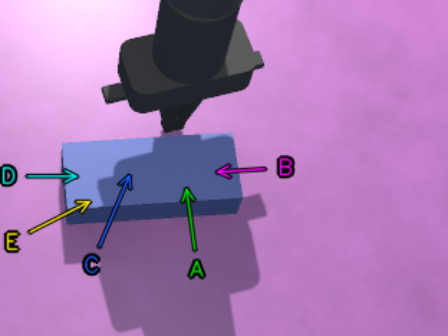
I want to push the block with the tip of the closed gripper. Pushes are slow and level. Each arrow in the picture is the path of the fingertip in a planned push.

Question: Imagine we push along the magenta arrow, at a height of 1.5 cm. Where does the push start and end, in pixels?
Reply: From (265, 168) to (217, 171)

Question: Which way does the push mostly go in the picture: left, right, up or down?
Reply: left

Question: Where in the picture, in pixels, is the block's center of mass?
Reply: (149, 178)

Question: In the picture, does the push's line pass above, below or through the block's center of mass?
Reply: Through it

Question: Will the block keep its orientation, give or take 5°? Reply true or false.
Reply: true
